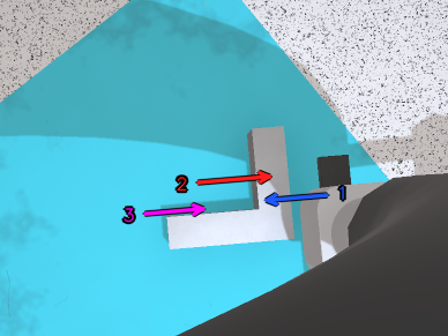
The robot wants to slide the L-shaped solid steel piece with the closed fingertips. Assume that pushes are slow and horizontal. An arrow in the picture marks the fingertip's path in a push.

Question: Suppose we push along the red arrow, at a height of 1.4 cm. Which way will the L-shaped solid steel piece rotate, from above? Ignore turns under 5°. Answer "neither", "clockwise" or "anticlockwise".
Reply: clockwise
